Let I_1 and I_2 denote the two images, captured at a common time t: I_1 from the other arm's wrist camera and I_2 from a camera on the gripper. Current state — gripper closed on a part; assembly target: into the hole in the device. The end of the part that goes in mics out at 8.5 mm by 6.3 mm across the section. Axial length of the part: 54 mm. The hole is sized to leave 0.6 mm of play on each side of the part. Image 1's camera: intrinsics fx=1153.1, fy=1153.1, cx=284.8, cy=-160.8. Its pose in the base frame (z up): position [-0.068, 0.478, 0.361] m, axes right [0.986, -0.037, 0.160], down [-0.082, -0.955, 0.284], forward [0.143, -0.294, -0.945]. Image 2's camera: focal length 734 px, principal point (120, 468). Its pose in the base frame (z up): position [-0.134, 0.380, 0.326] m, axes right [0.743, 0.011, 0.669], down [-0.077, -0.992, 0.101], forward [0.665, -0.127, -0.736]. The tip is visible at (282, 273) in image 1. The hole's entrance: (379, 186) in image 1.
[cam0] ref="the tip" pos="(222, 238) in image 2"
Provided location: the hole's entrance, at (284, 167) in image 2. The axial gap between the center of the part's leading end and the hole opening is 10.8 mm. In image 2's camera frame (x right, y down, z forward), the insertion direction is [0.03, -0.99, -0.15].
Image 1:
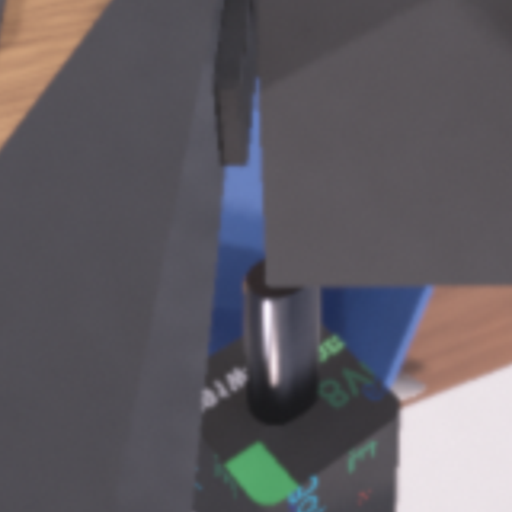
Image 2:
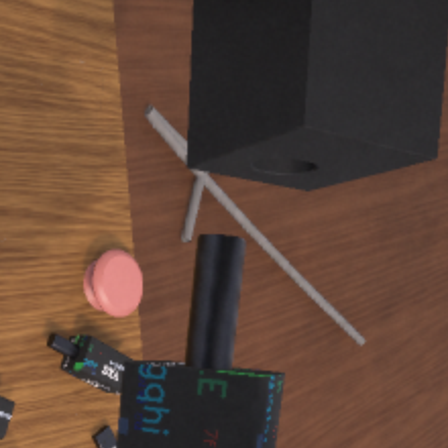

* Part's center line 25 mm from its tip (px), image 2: (202, 419)
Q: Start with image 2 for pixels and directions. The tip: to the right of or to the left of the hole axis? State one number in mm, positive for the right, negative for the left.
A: -8.0
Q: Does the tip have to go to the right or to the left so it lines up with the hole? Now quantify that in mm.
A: Right, 8.0 mm
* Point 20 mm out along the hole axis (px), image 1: (380, 345)
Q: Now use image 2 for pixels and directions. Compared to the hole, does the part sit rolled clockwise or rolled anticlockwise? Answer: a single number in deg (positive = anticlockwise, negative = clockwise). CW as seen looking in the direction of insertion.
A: -41
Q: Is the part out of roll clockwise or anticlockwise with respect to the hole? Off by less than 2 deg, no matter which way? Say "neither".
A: Clockwise
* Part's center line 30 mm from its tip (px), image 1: (284, 476)
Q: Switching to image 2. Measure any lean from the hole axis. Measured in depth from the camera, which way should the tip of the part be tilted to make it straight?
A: Away from the camera
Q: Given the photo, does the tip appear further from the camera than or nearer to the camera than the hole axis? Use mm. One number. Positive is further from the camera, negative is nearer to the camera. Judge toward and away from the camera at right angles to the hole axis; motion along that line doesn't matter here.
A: -6.5
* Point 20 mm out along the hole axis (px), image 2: (275, 311)
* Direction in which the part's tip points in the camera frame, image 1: [-0.01, -0.92, -0.38]
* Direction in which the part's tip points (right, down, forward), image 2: [0.09, -0.98, -0.19]
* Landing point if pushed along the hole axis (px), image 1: (278, 186)
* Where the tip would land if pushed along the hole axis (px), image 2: (226, 155)
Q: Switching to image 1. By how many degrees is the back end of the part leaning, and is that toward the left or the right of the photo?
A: 2°, toward the left.
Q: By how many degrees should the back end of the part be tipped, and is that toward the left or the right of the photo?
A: 2°, toward the right.
